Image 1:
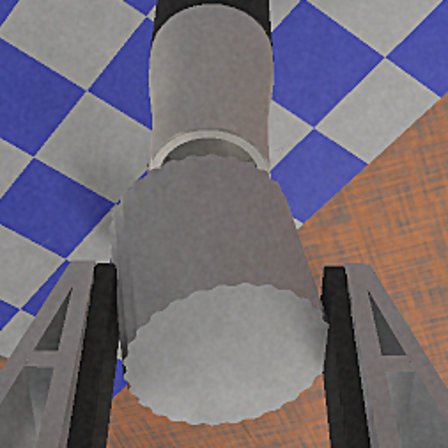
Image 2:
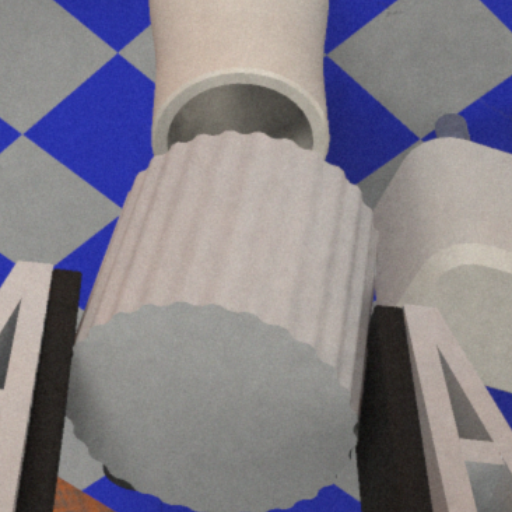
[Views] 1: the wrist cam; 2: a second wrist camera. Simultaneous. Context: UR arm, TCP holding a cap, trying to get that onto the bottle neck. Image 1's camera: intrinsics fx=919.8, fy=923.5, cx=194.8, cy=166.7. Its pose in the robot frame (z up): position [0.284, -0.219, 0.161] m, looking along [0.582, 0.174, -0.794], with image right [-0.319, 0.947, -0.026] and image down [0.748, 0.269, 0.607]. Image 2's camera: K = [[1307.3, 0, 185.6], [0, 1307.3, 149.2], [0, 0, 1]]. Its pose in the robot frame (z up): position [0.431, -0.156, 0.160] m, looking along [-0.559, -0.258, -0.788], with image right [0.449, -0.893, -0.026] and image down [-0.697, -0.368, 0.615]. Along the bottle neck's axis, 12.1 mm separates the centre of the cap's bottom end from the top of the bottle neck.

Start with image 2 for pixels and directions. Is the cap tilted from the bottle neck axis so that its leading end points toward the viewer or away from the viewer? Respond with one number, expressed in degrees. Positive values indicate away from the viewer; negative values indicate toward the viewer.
3
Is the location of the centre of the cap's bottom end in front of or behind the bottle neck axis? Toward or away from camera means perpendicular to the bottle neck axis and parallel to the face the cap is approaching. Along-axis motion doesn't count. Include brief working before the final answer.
Image 2: leading end at x=249, y=236, bottle neck at x=240, y=143
Image 1: leading end at x=199, y=226, bottle neck at x=208, y=179
Let g be the gap along the axis, d the offset away from image 2's camera, and s the offset to the right in image 2
s ≈ 0.8 mm
In image 2 it looks 8.7 mm out along the axis: 0.61 g + 0.79 d = 8.7
In image 1 it looks 6.3 mm out along the axis: 0.62 g - 0.77 d + 0.15 s = 6.3
Solving: g = 12.1 mm, d = 1.7 mm
Final answer: behind
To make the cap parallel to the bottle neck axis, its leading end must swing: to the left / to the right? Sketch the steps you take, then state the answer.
Leading end at x=249, y=236
20 mm back along its center line: x=211, y=392
If it were straight, that would be at x=252, y=402
The difference has a component of 40.0 px to the left
At about 12.39 px/mm, that's 40.0 / 12.39 = 3.2 mm
Its back end leans asin(3.2 / 20) = 9° that way, so its leading end points to the right
Final answer: left
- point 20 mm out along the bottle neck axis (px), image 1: x=206, y=277
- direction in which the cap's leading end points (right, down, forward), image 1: [-0.14, -0.61, 0.78]
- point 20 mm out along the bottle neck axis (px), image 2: x=241, y=283
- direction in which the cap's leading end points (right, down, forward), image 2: [0.19, -0.57, 0.80]
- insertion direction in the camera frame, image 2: [0.03, -0.62, 0.79]
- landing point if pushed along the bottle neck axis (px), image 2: x=247, y=156
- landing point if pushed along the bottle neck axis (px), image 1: x=201, y=170
